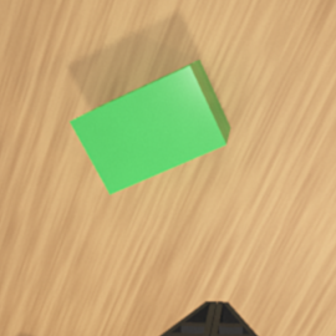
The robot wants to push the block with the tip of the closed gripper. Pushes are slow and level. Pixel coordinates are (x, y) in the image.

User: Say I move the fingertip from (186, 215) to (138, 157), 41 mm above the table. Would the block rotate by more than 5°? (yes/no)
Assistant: yes

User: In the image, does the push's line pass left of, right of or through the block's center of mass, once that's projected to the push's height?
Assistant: Left of it

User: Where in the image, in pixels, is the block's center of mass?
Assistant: (156, 124)
